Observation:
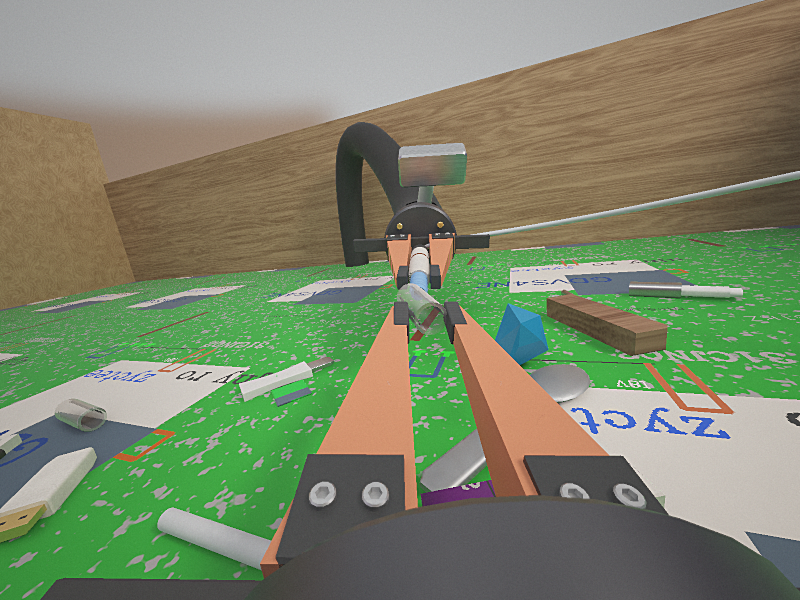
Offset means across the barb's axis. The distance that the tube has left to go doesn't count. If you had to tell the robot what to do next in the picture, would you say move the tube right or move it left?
I'd say move it right.

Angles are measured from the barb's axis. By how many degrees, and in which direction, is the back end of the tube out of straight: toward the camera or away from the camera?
8°, toward the camera

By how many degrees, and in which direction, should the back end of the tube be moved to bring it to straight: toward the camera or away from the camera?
8°, away from the camera

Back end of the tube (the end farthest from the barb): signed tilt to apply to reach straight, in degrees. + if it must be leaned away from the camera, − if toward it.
8°

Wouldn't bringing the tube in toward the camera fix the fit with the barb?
No

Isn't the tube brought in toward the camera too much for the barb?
Yes

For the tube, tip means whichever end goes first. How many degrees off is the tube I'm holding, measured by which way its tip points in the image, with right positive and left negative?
-16°

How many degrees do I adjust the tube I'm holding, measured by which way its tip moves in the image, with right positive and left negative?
16°
